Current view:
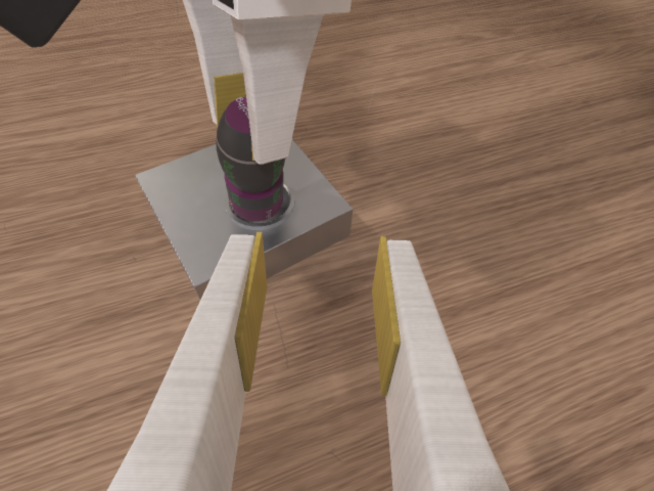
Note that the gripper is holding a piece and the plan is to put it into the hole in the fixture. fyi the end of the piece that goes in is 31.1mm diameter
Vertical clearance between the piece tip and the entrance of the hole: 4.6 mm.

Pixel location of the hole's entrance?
(259, 198)
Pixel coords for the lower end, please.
(256, 199)
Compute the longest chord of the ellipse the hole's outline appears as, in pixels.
59 px
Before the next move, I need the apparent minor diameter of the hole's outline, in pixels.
44 px
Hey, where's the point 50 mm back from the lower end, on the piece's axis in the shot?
(251, 146)
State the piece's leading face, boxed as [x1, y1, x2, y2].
[230, 177, 281, 221]
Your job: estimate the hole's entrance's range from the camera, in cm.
25.7 cm
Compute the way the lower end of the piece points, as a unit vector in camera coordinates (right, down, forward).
[-0.11, 0.40, 0.91]
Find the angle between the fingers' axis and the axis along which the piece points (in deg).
24°
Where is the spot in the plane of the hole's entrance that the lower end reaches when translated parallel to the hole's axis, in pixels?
(257, 204)
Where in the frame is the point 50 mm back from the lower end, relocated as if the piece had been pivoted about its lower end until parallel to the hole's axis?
(244, 131)
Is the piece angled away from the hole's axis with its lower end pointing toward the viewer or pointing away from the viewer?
Away
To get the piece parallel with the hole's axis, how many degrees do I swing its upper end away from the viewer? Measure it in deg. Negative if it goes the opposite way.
+12
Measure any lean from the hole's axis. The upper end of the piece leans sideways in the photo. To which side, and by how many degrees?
Right, 2°
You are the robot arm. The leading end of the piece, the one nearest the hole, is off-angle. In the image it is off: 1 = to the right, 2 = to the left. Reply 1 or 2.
2
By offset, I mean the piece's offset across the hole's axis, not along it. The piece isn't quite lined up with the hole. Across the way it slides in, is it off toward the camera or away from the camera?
toward
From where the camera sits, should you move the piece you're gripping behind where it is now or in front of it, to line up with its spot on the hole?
Behind
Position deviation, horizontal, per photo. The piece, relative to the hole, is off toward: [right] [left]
Left
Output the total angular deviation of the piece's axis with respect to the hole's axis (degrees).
12°
